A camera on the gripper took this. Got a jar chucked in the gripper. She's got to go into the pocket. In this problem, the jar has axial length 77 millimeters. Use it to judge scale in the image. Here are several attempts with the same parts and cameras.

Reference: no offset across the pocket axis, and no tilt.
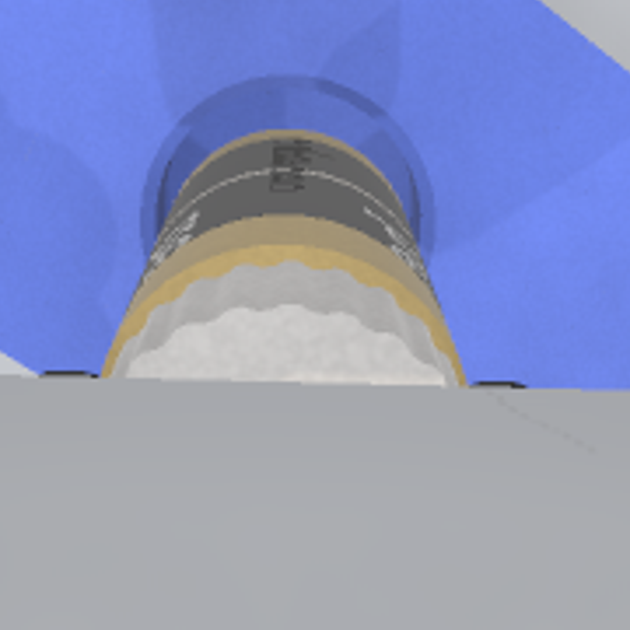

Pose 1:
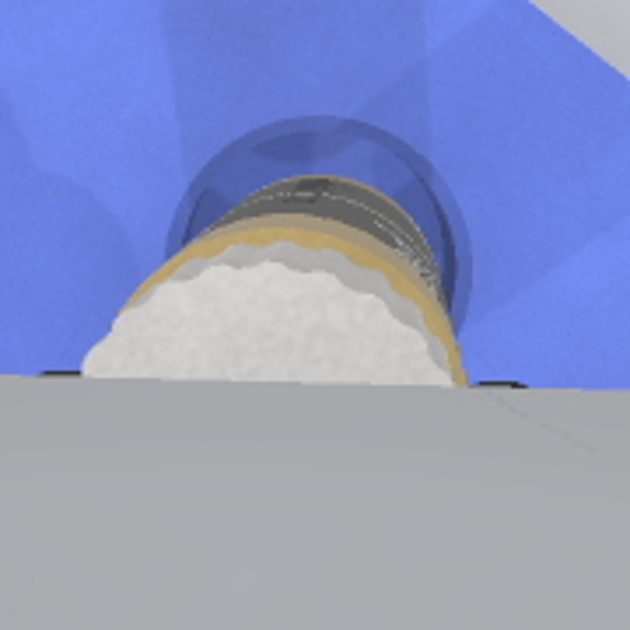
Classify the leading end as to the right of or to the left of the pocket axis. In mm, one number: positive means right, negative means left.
0

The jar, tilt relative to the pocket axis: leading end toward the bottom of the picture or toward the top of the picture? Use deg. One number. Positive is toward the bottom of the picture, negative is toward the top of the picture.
0

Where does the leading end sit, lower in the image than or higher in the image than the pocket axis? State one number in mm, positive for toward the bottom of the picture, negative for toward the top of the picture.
2

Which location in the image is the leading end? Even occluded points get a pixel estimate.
(318, 295)

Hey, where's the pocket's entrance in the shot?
(318, 276)

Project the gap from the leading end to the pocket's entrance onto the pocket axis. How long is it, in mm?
Unclear from nearly end-on: roughly 0 to 17 mm. A side view would help.

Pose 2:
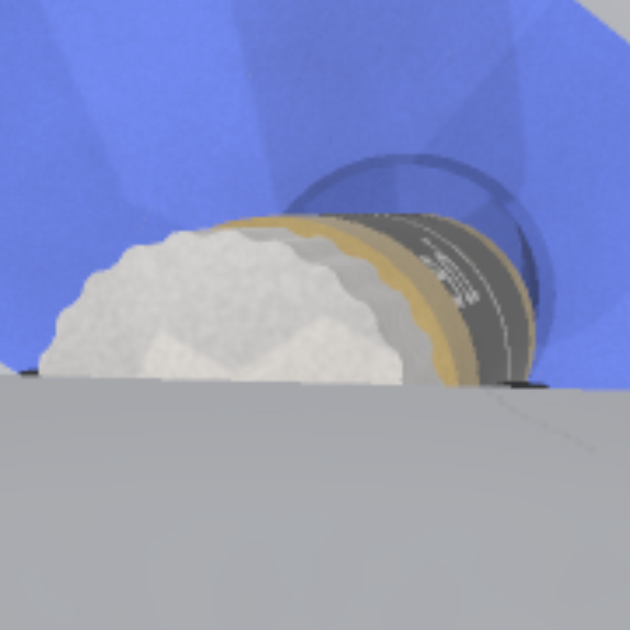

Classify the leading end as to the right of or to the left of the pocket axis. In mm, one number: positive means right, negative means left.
1

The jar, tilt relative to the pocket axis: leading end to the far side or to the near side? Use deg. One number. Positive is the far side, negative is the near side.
16

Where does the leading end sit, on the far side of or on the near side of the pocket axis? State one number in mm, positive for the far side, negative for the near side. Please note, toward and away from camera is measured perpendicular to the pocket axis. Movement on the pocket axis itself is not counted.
2

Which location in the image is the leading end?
(415, 335)

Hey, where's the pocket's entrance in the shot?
(403, 307)

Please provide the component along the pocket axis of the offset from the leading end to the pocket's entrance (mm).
6

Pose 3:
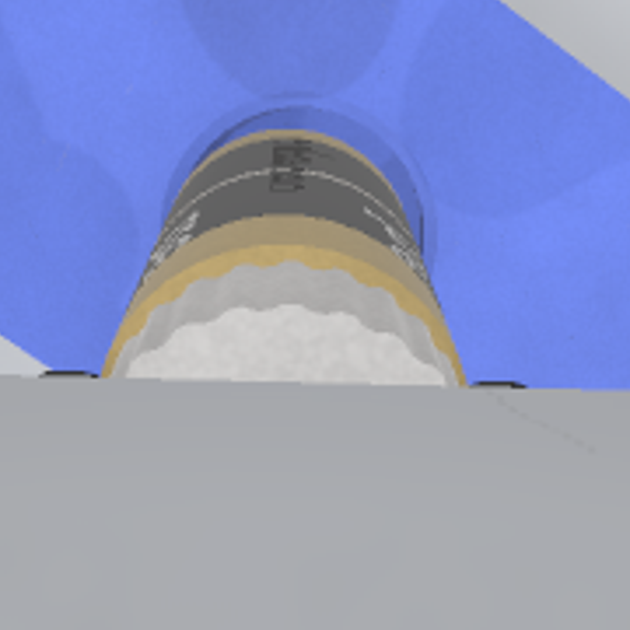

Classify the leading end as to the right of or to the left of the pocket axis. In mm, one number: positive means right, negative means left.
0

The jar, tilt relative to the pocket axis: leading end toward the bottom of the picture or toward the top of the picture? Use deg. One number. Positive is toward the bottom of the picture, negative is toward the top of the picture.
-8

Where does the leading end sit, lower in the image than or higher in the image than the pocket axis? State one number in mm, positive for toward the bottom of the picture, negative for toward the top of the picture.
0

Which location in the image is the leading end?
(287, 250)

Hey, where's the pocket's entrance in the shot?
(298, 238)

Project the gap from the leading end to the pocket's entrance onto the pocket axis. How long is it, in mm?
Unclear from nearly end-on: roughly 19 to 39 mm. A side view would help.

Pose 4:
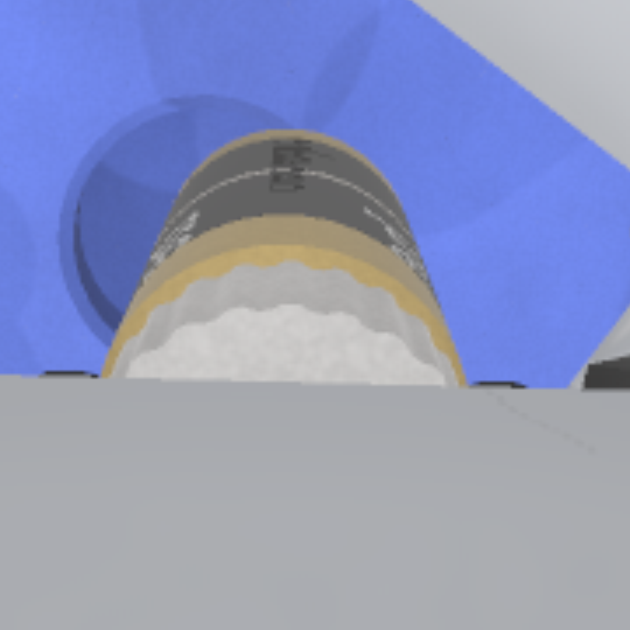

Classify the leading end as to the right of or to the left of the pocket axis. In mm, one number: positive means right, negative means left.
10

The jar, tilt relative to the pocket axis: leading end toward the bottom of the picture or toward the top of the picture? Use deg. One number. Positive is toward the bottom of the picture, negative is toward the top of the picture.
-3

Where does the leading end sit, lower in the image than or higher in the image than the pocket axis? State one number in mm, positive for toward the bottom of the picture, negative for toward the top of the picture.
-2

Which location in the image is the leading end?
(287, 250)

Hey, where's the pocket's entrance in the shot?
(206, 246)

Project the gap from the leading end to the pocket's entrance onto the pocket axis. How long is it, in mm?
Unclear from nearly end-on: roughly 13 to 32 mm. A side view would help.

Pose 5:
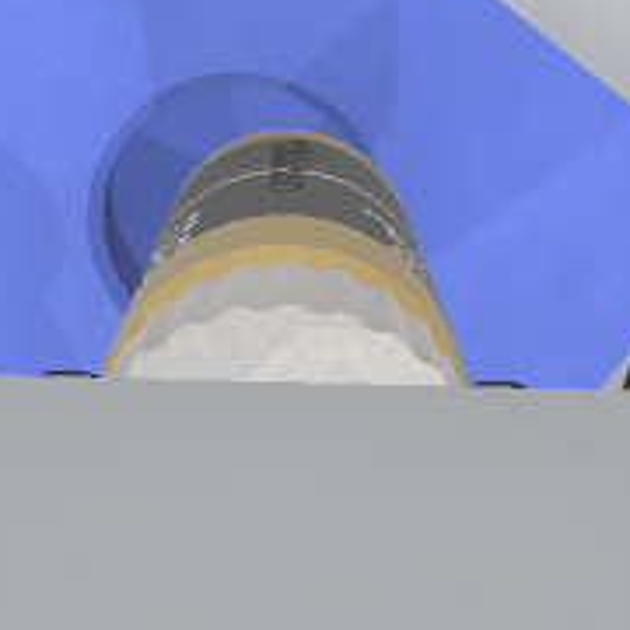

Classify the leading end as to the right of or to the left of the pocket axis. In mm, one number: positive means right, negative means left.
6

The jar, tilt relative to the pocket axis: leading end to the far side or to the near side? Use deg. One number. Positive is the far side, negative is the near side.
5

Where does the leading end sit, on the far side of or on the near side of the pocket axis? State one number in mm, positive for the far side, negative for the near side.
1

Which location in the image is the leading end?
(287, 250)

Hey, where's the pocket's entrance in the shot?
(239, 228)

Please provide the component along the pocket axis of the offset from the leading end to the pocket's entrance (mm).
10

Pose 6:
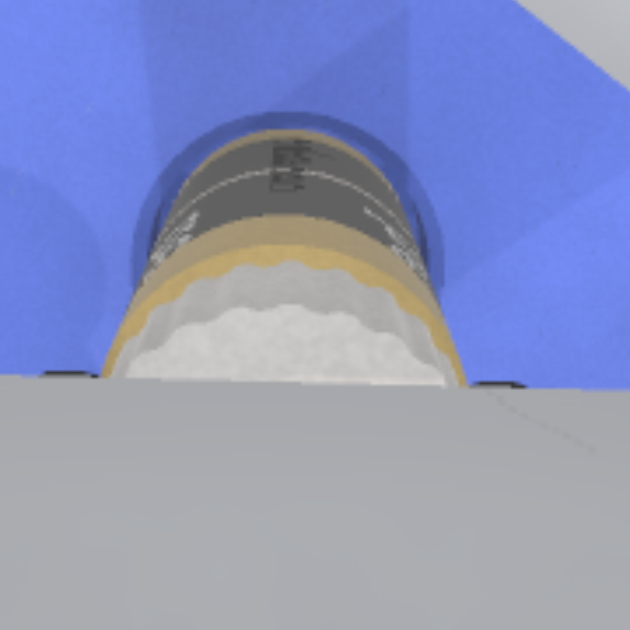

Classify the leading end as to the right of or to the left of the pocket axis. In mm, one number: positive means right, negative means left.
0

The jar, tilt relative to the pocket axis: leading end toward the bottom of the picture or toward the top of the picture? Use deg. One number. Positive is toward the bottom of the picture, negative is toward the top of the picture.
0

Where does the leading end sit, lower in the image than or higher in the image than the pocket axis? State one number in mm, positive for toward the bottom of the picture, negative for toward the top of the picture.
-3

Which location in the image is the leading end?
(287, 250)

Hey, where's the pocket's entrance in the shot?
(288, 273)

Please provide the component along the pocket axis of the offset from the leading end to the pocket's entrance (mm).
0

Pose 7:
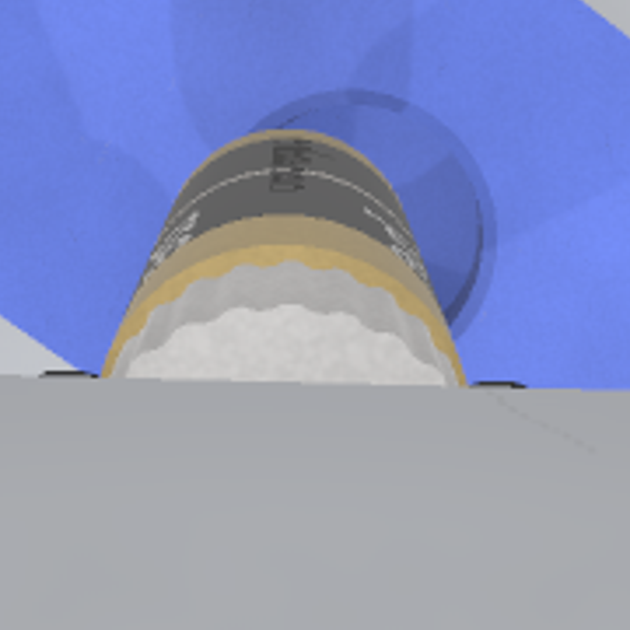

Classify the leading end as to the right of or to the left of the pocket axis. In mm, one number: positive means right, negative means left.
-7

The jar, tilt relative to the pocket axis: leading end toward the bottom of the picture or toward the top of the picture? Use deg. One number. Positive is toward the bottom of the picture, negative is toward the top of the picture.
-6

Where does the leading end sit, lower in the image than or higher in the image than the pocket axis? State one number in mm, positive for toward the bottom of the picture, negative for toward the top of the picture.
-1

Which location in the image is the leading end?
(287, 250)

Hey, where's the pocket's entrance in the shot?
(348, 243)

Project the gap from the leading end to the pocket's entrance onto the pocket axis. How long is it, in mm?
Unclear from nearly end-on: roughly 10 to 28 mm. A side view would help.
